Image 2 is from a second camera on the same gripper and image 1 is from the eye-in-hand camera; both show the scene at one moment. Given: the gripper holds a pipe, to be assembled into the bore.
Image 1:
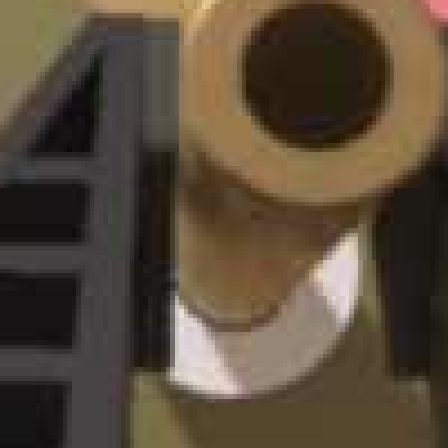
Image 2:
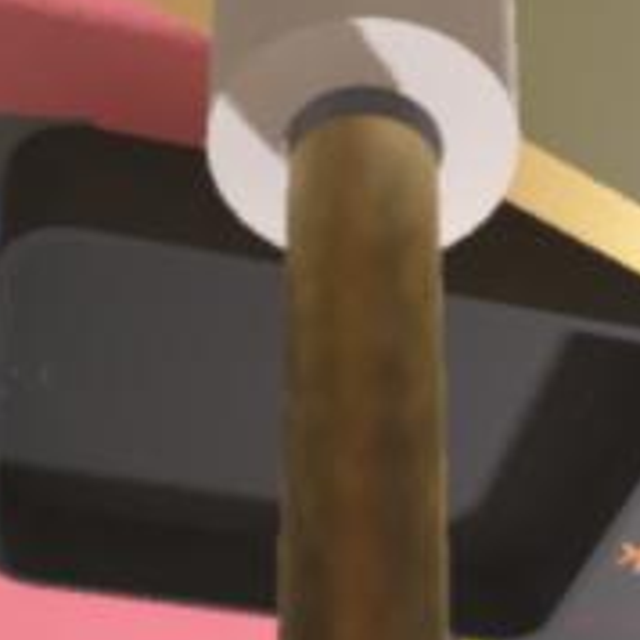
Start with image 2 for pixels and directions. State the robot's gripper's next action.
It's lined up and straight, so slide it straight in.
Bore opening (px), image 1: (234, 265)
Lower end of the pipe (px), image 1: (235, 261)
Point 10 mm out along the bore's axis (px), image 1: (237, 258)
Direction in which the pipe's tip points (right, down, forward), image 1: [0.00, 0.27, 0.96]
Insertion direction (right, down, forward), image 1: [-0.01, 0.27, 0.96]
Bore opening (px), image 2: (363, 151)
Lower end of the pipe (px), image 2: (363, 177)
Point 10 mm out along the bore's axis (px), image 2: (363, 245)
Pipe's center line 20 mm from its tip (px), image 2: (363, 370)
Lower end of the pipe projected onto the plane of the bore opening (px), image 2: (363, 154)
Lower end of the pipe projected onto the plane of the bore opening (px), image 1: (234, 262)
